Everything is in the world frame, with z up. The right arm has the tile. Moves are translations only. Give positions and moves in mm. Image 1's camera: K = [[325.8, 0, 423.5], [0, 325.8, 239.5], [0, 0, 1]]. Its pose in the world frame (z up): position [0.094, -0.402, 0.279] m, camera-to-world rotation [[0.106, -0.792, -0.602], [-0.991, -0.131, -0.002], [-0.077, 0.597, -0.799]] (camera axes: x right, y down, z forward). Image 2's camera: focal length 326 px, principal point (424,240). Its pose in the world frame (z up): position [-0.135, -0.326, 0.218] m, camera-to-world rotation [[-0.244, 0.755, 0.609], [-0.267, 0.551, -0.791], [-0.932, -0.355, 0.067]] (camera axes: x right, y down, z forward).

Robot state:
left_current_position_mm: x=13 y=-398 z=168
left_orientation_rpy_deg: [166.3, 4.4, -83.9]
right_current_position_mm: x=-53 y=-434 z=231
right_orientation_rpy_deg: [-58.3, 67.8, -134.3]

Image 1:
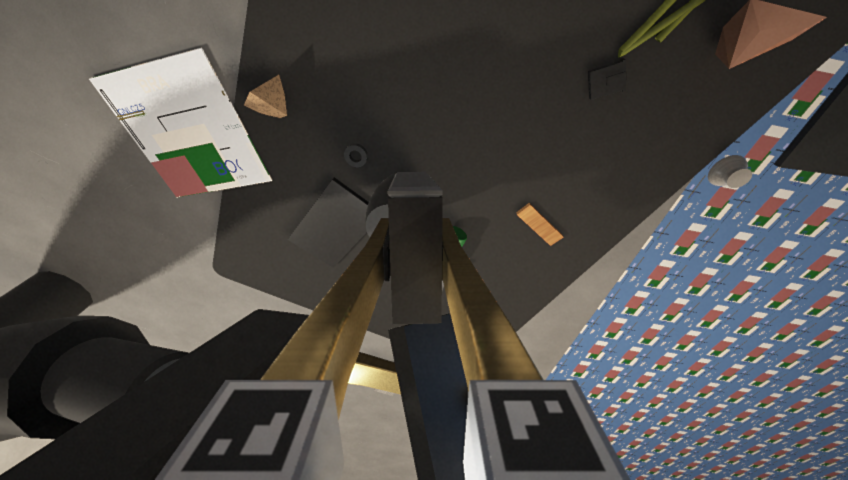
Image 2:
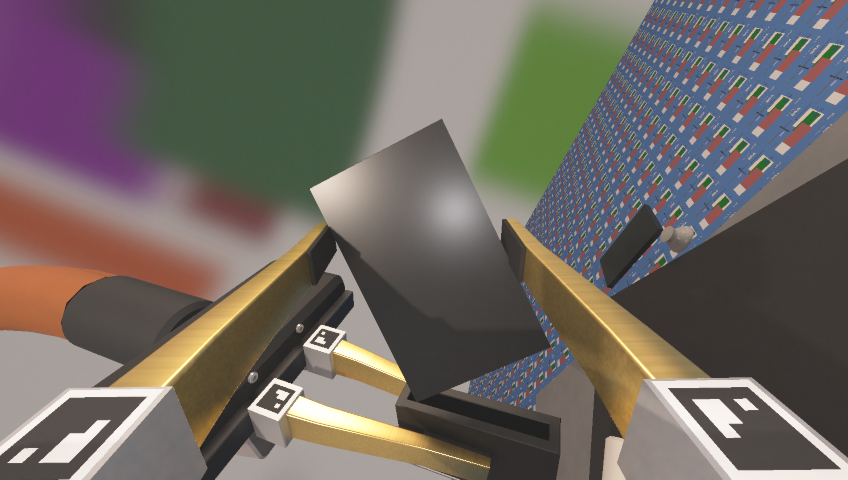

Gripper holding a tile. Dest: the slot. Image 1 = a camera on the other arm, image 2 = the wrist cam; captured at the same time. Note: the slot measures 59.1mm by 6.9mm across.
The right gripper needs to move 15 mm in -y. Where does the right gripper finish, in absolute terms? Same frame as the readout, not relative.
x=-53 y=-449 z=231
